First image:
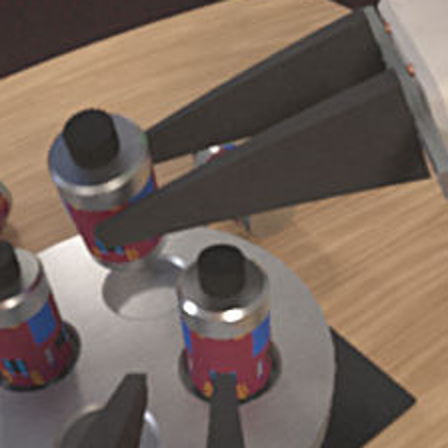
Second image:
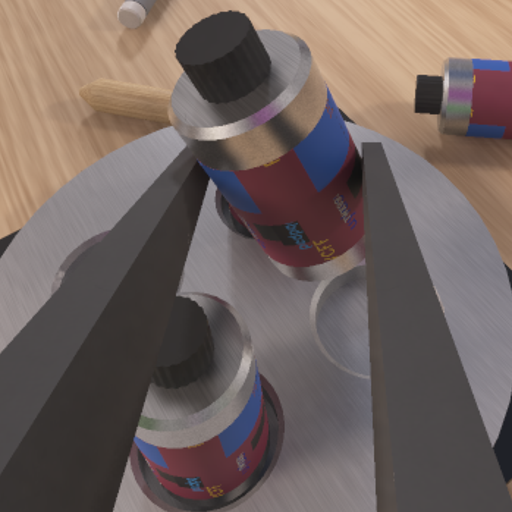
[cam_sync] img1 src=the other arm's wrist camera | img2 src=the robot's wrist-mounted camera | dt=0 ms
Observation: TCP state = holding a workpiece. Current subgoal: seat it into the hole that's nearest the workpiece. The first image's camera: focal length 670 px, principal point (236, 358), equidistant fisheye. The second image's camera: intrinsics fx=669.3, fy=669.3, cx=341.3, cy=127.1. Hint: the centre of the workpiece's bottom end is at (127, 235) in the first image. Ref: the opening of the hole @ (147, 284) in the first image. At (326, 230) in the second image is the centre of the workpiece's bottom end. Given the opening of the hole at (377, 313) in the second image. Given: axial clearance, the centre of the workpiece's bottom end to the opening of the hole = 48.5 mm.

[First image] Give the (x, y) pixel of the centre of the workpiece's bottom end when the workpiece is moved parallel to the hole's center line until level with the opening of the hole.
(143, 309)

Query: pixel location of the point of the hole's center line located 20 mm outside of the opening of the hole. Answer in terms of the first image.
(141, 256)

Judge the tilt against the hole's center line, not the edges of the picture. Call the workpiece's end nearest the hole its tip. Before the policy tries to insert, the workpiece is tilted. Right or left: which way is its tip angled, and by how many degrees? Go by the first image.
Right, 4 degrees

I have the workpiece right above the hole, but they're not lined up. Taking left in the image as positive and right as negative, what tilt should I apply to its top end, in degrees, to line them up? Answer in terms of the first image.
-4°

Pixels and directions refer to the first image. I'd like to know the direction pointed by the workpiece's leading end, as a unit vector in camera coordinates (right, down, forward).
[0.04, 0.33, 0.94]

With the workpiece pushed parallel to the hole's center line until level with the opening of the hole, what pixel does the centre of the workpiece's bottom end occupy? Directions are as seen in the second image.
(329, 311)

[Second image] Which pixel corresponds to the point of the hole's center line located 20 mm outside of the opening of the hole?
(379, 283)

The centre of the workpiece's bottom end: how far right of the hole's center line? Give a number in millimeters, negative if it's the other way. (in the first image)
-4.4

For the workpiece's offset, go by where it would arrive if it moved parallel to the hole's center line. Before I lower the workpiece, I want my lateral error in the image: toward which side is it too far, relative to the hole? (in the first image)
The left.

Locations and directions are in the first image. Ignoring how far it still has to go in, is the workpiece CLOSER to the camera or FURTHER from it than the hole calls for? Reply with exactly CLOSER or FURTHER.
CLOSER

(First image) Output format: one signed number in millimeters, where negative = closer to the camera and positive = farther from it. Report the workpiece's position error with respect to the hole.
-16.3

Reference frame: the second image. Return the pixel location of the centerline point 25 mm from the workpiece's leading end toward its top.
(296, 178)

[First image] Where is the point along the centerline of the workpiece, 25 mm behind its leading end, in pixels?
(116, 206)

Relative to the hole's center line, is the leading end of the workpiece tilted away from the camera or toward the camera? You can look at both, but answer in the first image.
Away

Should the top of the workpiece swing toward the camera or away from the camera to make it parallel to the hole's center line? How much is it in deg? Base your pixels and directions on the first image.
18° away

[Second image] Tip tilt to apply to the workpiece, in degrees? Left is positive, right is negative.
+19°

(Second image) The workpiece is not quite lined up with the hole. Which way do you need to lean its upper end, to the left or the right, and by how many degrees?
To the right, 19°
